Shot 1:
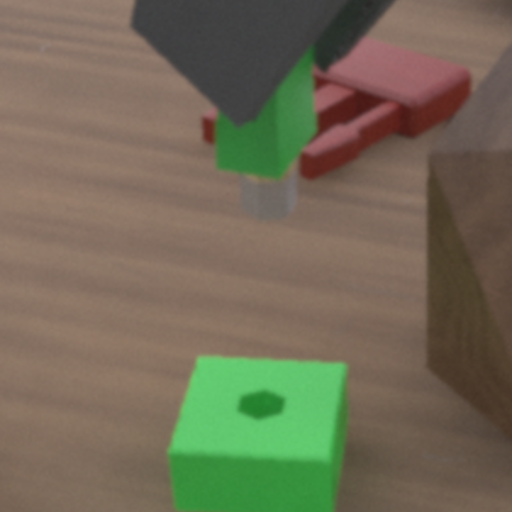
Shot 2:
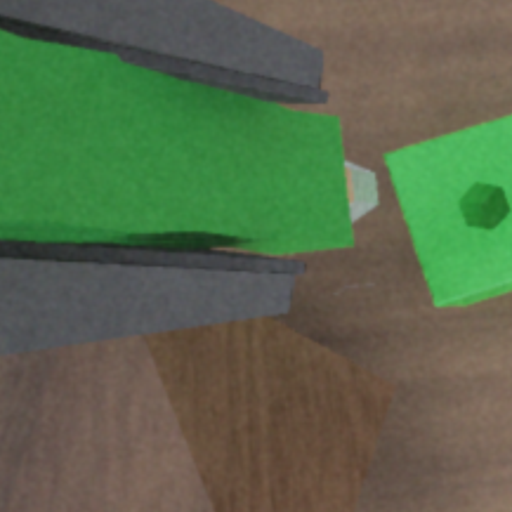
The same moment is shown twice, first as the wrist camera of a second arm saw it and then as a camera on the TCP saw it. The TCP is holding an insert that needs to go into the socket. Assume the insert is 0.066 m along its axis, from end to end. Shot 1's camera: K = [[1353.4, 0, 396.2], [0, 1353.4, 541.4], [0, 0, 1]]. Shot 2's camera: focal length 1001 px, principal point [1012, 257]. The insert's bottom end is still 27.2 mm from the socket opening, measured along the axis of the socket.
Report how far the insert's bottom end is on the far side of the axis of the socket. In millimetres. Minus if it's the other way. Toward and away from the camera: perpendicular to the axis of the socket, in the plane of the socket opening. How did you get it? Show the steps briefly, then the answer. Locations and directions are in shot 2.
Shot 2: tip at [350, 192], socket at [484, 206]
Shot 1: tip at [268, 208], socket at [261, 404]
Let g be the gap along the axis, d the offset away from shot 2's camera, and s the offset downward in shot 2
s ≈ 1.0 mm
In shot 2 it looks 12.1 mm out along the axis: 0.38 g + 0.93 d - 0.01 s = 12.1
In shot 1 it looks 21.8 mm out along the axis: 0.81 g - 0.37 d + 0.45 s = 21.8
Solving: g = 27.2 mm, d = 1.9 mm
So: +1.9

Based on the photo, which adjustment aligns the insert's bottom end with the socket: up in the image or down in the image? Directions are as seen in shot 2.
up

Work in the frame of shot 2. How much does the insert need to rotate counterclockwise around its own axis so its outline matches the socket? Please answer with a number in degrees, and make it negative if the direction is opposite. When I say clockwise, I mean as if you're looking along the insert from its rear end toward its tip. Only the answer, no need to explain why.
+12

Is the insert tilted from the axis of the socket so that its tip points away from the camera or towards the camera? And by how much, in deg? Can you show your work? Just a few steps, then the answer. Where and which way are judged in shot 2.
If it were straight, the insert would be seen about 28° from end-on
It's seen about 29° from end-on
Its rear end leans 29 - 28 = 1° away from the camera, so its tip points towards the camera
So: 1 degree towards
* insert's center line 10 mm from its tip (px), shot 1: [266, 123]
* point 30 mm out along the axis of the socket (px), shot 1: [247, 183]
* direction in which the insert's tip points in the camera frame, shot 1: [-0.04, 0.74, 0.67]
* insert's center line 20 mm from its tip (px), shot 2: [208, 170]
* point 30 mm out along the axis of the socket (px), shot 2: [358, 183]
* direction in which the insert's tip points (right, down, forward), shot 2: [-0.08, 0.02, 1.00]
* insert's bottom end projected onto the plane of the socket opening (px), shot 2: [466, 211]
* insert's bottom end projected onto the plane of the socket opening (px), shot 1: [279, 405]
